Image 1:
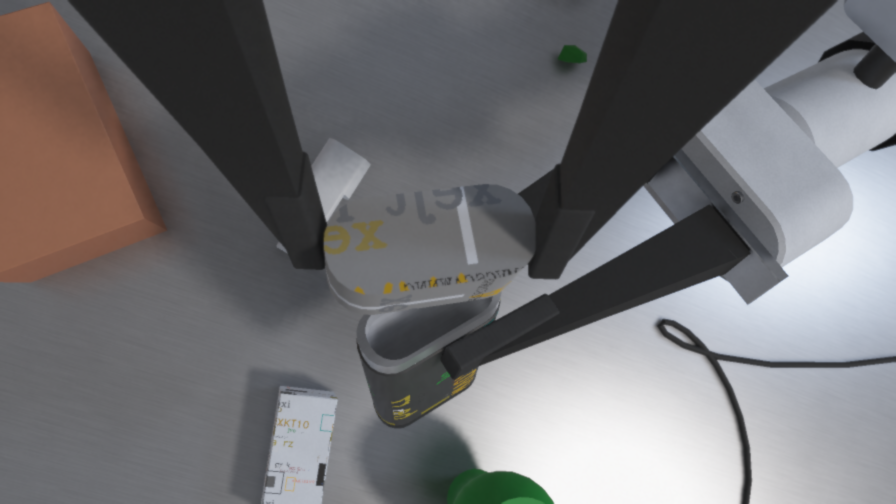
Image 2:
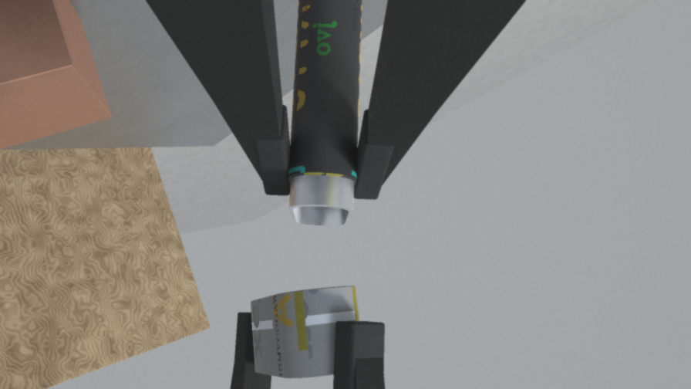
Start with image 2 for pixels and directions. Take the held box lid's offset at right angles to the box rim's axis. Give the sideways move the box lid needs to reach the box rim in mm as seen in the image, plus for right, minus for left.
+6.0 mm

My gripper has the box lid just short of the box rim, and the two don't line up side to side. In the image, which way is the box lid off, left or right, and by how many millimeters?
Left, 6.0 mm

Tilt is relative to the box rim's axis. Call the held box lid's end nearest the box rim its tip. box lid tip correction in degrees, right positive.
8

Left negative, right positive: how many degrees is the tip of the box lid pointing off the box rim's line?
-8°

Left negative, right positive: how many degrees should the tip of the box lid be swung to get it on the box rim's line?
8°

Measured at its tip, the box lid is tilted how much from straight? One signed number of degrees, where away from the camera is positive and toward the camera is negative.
+2°
